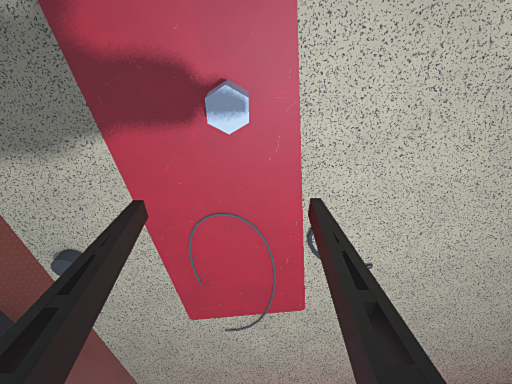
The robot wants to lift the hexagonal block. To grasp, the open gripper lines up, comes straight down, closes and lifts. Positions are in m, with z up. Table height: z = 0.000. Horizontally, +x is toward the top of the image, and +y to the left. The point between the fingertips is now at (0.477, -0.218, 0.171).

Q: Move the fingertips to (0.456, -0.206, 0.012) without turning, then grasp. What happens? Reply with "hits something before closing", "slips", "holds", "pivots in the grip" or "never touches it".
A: slips

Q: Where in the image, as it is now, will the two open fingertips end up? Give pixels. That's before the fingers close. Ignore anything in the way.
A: (195, 127) and (263, 127)

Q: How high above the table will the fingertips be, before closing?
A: 0.012 m

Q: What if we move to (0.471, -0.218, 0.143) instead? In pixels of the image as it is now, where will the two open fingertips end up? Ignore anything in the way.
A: (167, 184) and (297, 183)

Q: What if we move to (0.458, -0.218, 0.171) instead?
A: (156, 243) and (303, 241)

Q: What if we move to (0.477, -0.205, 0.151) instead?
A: (133, 183) and (274, 182)

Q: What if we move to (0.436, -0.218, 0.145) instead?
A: (178, 237) and (292, 235)

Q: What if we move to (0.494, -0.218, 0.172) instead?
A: (133, 173) and (314, 171)

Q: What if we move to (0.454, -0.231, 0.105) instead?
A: (208, 176) and (306, 175)
